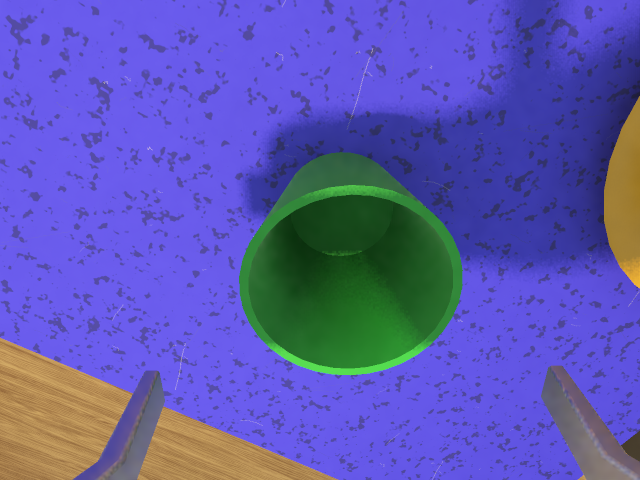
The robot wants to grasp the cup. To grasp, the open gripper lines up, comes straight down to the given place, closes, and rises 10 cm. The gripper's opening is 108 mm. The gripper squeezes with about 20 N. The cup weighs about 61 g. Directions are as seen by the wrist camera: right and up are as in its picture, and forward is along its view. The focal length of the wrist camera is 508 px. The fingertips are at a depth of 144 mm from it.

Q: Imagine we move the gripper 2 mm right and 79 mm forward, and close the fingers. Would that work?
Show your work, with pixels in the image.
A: Open fingertips: (222, 335) and (468, 332)
Their height above the table: 56 mm
Way in: clear.
The fingers overlap it by 20 mm from their tips.
They meet a corner or a slope.
That's too steep for friction to hold.
Answer: No.

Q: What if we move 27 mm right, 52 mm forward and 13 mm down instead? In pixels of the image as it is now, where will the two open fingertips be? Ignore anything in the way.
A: (273, 382) and (553, 378)

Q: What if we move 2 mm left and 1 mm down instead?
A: (153, 391) and (535, 386)

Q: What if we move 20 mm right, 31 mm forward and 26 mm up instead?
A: (248, 285) and (562, 281)

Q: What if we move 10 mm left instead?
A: (128, 387) and (510, 382)
